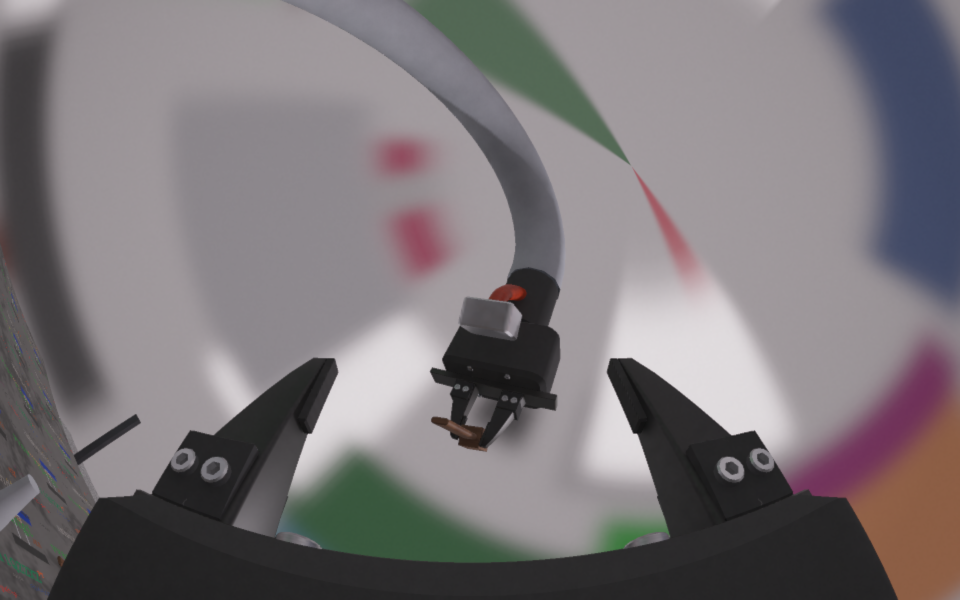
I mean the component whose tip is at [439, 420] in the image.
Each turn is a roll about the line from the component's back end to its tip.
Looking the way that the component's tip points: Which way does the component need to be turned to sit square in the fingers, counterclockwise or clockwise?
counterclockwise
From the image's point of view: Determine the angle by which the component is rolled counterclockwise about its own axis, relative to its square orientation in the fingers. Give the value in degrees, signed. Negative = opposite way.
7
